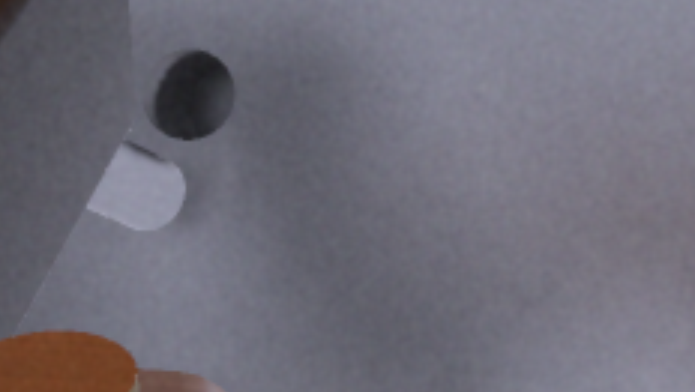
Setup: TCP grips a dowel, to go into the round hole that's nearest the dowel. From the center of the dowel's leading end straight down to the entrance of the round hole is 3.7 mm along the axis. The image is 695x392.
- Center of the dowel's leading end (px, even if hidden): (155, 196)
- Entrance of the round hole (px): (188, 94)
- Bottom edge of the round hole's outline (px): (187, 140)
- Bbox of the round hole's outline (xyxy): [142, 49, 235, 140]
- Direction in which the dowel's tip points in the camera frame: [0.23, 0.31, 0.92]
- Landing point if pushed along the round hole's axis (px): (170, 197)
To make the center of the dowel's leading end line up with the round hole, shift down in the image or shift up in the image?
Up
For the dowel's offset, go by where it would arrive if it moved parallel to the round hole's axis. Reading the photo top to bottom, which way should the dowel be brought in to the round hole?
Toward the top
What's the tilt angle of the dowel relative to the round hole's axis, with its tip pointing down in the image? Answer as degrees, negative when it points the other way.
+13
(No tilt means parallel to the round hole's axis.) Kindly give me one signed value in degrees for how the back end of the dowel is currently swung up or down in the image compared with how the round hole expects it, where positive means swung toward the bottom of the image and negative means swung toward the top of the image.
-13°
